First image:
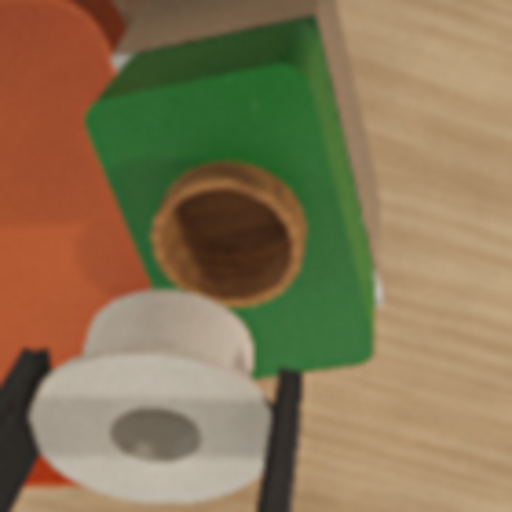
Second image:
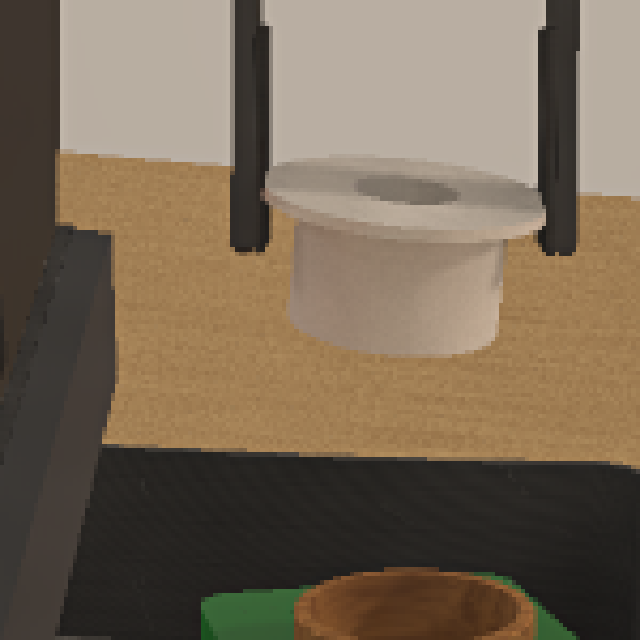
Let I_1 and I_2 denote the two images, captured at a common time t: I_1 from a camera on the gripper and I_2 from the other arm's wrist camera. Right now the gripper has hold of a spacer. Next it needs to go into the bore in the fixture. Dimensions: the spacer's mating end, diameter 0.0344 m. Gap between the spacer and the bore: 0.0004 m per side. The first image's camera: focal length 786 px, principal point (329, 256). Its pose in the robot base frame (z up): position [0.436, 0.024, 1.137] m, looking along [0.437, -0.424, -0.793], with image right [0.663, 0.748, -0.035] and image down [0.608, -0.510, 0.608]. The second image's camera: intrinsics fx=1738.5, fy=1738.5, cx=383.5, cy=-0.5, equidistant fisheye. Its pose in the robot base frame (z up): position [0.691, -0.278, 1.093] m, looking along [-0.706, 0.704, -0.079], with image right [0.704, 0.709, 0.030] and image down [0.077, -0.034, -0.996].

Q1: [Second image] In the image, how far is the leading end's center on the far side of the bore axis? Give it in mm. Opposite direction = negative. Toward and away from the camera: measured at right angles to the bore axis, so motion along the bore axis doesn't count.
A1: 4
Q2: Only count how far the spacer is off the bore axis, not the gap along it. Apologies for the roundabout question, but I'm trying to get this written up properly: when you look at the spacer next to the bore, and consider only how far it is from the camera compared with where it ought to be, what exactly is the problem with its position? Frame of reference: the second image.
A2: It's too far from the camera
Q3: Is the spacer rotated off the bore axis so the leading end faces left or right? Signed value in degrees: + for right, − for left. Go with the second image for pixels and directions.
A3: -5
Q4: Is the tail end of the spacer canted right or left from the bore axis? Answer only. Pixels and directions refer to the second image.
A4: Right
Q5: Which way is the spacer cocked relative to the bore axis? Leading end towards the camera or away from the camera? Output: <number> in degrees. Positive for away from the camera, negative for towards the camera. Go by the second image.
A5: 7
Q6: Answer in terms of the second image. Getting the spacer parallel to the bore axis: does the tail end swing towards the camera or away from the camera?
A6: Away
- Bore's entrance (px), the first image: (226, 247)
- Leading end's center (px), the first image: (171, 349)
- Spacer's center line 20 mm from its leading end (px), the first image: (157, 426)
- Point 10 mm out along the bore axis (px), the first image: (220, 267)
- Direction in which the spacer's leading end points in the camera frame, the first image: [-0.03, -0.65, 0.76]
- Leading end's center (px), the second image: (392, 321)
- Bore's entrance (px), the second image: (414, 607)
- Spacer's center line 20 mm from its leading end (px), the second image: (404, 204)
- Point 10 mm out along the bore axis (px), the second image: (414, 551)
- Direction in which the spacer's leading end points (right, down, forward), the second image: [-0.09, 0.99, 0.13]
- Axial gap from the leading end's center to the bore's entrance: 48 mm
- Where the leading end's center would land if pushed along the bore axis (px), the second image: (390, 598)
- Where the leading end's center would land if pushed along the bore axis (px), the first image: (211, 231)
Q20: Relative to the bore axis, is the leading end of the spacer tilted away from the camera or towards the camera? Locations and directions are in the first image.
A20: Towards
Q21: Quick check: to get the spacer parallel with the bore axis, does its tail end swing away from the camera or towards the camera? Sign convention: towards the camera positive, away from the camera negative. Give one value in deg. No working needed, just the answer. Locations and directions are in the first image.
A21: 6
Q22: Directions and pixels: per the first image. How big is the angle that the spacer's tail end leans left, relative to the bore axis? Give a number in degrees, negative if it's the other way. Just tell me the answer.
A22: -7
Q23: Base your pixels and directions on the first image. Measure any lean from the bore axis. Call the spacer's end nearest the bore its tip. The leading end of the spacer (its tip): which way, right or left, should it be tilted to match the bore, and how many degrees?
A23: Right, 7°
